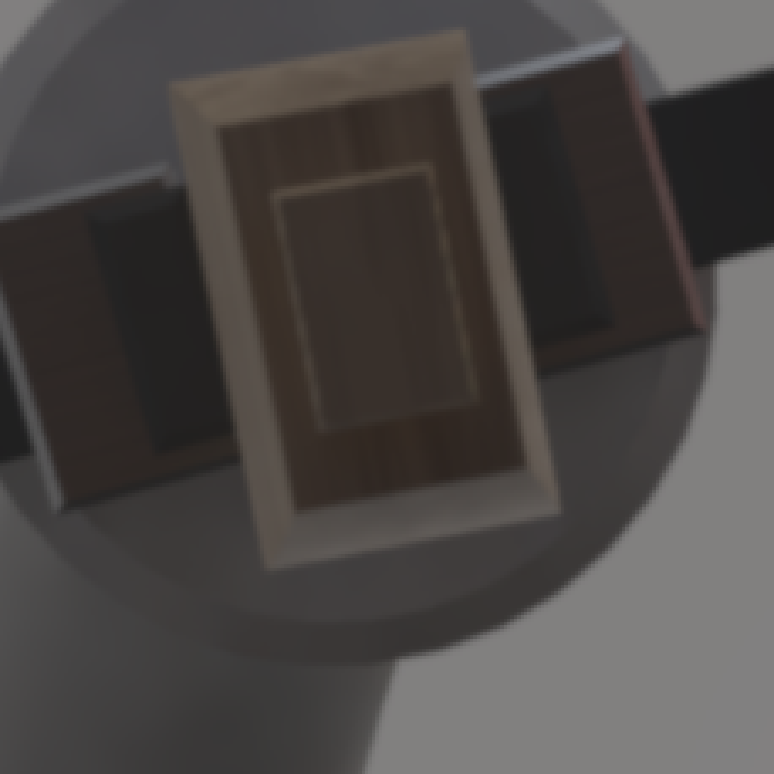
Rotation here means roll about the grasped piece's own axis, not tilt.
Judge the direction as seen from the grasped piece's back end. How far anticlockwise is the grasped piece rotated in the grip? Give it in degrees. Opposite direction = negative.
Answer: 5
